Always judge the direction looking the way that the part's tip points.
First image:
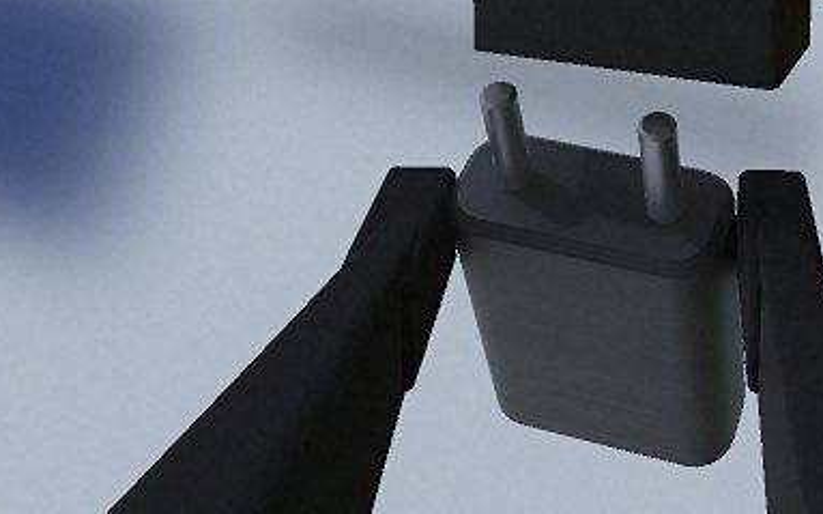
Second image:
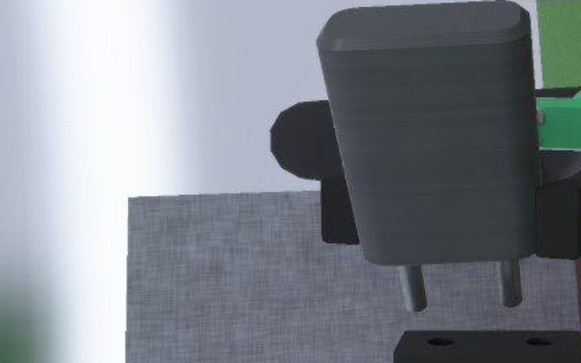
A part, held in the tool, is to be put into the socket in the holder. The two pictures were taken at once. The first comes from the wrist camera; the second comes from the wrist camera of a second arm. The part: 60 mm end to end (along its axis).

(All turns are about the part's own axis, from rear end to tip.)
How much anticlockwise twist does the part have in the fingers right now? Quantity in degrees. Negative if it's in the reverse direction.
17
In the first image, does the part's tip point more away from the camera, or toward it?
toward
